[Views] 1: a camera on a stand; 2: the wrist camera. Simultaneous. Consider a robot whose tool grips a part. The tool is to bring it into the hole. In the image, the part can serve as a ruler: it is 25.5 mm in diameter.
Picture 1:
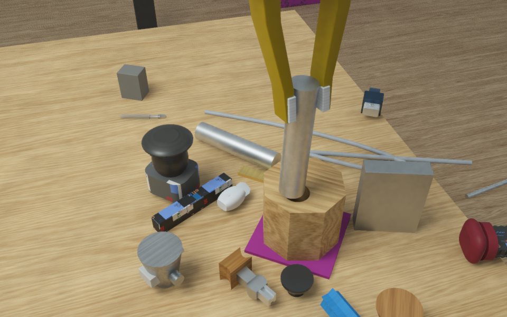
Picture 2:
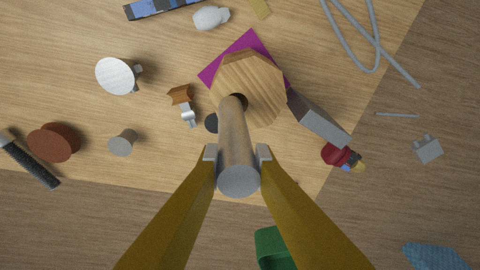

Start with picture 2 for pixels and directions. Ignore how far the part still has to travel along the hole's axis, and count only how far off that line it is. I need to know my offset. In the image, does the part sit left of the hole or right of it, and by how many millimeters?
Left of it, 6.9 mm

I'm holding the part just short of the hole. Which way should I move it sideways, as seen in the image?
Right.

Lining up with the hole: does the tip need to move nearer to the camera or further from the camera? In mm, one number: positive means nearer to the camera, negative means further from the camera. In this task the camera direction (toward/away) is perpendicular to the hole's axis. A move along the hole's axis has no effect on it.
+0.2

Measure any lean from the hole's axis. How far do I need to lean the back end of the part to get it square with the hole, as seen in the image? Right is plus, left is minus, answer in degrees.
-2.6°

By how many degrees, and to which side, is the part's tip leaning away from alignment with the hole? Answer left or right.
2.6 degrees, left
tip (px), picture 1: (291, 189)
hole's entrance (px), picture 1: (296, 192)
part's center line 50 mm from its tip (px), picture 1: (296, 149)
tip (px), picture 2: (230, 106)
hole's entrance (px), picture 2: (236, 104)
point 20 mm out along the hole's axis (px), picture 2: (237, 110)
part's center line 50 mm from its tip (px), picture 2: (232, 127)
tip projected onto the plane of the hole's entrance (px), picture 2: (230, 104)
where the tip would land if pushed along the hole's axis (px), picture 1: (291, 195)
